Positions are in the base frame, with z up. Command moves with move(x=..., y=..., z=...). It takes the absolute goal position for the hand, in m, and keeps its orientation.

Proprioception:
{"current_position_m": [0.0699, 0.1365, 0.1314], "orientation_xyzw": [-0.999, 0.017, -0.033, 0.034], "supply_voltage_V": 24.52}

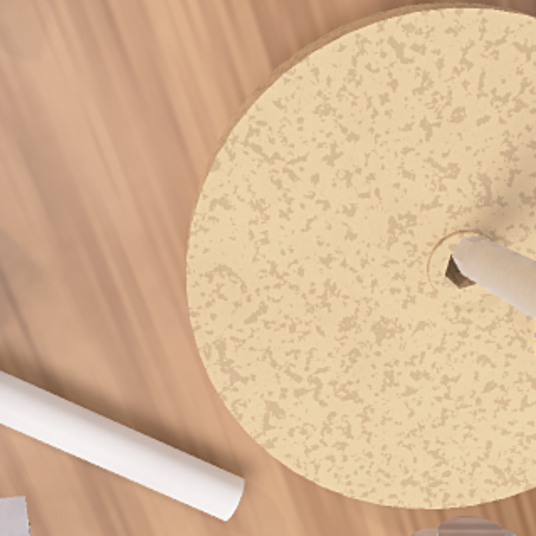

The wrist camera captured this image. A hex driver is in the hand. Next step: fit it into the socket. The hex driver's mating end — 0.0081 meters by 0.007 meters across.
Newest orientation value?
[-0.999, 0.017, -0.033, 0.034]

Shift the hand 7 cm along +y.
move(x=0.0699, y=0.2065, z=0.1314)
